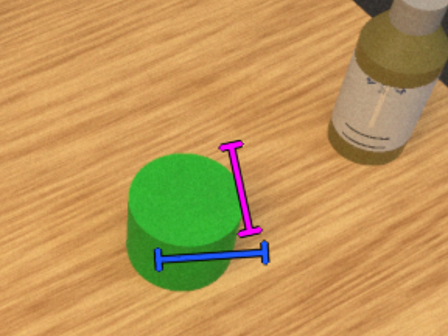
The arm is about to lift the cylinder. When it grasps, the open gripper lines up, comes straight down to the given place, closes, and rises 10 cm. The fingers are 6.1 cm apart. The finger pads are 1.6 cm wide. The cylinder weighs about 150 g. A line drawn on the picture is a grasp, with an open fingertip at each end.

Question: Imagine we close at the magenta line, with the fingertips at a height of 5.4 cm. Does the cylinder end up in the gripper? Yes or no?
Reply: No
